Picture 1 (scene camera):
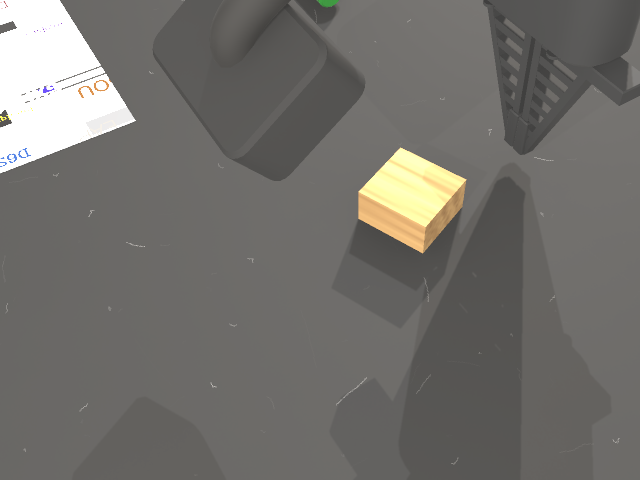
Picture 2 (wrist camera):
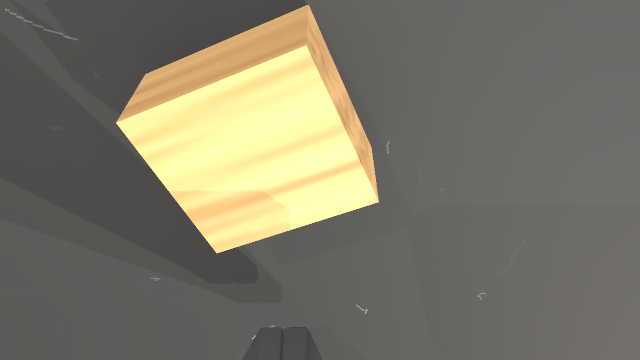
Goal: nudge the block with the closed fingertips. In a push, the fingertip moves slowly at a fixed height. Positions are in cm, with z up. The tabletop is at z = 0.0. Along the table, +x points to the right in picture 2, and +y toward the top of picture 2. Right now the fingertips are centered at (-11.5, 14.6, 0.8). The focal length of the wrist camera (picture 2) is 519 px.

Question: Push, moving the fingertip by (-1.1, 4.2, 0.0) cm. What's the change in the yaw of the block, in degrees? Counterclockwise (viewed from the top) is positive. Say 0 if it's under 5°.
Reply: -20
